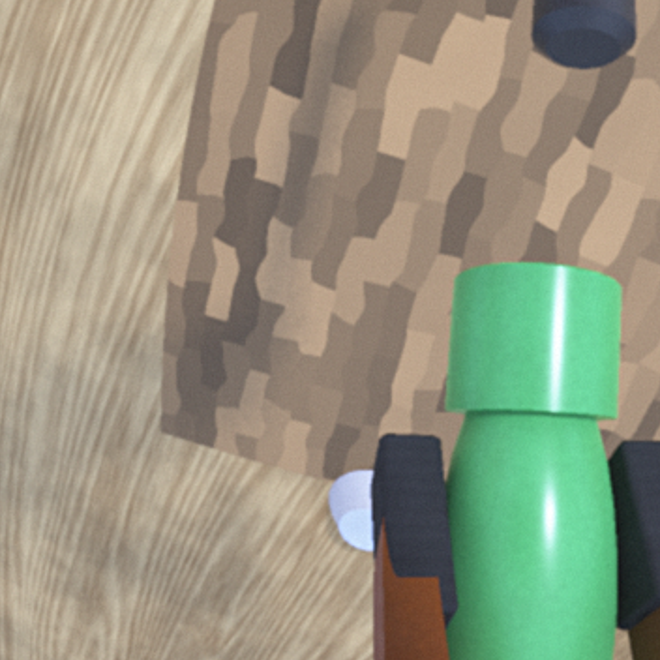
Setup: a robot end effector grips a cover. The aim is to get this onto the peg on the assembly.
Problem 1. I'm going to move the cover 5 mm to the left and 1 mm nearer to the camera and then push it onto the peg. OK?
Not yet. That move goes the wrong way. Shift the cover 5 mm to the right and 1 mm nearer to the camera. Then slide it straight on.
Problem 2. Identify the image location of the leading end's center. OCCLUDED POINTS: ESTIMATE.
(537, 284)
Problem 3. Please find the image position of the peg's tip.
(583, 49)
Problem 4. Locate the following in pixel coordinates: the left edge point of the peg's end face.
(545, 48)
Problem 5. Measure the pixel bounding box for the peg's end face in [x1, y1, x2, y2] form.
[545, 28, 620, 69]
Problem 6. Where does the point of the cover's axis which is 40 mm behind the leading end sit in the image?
(522, 636)
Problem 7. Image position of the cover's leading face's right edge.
(621, 288)
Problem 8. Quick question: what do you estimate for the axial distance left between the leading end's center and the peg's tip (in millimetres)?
32 mm
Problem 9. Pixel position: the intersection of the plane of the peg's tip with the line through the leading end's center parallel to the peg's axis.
(547, 50)
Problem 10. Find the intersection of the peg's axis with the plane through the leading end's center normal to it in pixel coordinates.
(578, 283)
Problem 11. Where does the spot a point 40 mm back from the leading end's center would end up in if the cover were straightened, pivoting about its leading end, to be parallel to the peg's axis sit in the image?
(531, 638)
